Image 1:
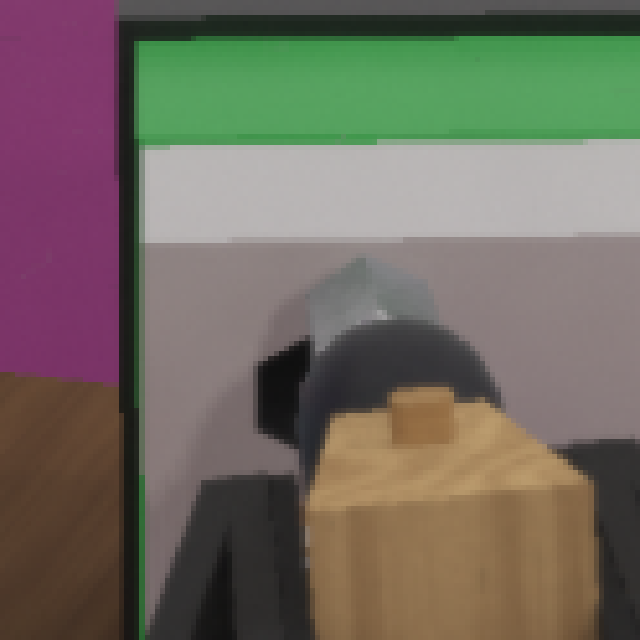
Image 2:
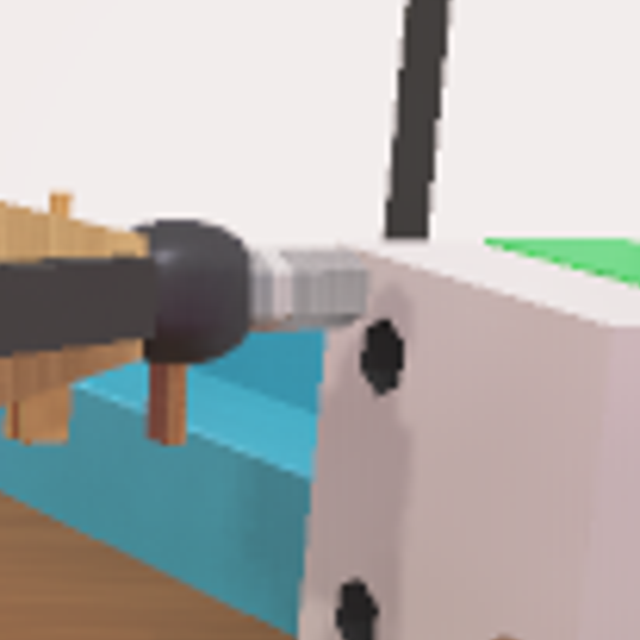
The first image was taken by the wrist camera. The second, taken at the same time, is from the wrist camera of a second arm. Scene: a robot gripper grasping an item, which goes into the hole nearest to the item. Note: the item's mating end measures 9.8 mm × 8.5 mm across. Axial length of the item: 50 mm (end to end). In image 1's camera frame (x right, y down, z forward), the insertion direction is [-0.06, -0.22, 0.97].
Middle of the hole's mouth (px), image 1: (316, 396)
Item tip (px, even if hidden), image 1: (368, 317)
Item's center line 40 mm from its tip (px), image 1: (438, 602)
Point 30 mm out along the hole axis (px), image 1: (350, 590)
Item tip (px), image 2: (349, 287)
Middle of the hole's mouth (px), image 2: (382, 357)
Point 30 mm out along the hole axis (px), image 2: (167, 363)
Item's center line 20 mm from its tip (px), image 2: (203, 291)
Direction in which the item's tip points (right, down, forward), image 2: [0.81, -0.02, 0.59]
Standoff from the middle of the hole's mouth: 7.9 mm
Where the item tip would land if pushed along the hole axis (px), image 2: (403, 287)
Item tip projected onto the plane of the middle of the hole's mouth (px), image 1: (358, 277)
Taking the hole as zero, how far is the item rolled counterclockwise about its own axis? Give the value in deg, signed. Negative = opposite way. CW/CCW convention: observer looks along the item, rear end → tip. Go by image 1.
5
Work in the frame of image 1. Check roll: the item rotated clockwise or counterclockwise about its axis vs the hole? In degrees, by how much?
Counterclockwise, 5°
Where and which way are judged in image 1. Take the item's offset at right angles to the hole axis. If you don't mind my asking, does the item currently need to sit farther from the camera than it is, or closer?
farther
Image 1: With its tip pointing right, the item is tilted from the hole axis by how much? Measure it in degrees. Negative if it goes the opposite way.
0
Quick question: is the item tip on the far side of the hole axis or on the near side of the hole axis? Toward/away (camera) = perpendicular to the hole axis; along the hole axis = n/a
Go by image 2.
Near side
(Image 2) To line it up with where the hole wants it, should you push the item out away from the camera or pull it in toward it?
Push out
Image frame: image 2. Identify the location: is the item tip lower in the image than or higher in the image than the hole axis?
Higher
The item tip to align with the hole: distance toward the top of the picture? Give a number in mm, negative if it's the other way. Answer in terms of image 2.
-8.4
